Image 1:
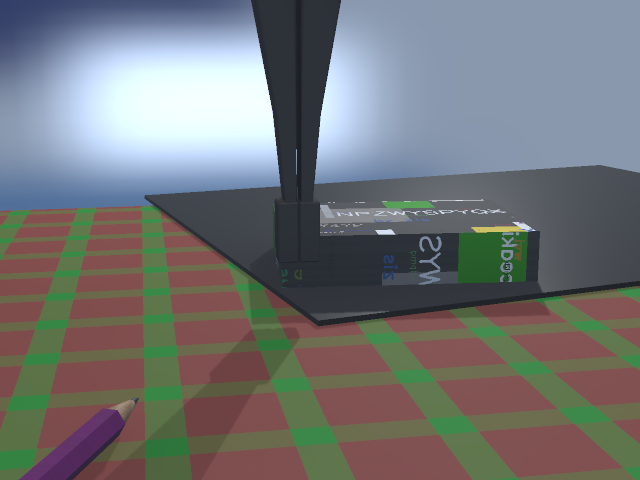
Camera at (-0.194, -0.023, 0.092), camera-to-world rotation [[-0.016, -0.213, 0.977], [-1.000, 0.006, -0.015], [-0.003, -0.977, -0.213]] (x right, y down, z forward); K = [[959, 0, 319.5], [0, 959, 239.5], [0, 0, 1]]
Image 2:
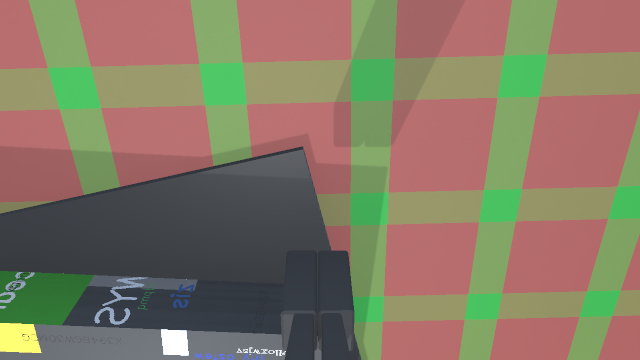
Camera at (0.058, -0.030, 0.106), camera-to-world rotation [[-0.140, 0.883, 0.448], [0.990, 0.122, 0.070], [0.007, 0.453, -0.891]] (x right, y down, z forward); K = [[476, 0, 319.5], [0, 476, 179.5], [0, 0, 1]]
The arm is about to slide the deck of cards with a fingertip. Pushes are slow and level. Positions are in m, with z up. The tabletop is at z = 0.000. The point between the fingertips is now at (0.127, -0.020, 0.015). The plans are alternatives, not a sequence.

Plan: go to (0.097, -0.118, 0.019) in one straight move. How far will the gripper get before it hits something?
All the way

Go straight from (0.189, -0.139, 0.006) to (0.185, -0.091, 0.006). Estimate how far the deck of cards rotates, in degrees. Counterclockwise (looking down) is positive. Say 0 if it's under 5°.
0

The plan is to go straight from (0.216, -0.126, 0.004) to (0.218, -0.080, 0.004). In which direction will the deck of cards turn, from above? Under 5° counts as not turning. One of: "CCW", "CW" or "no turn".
CCW
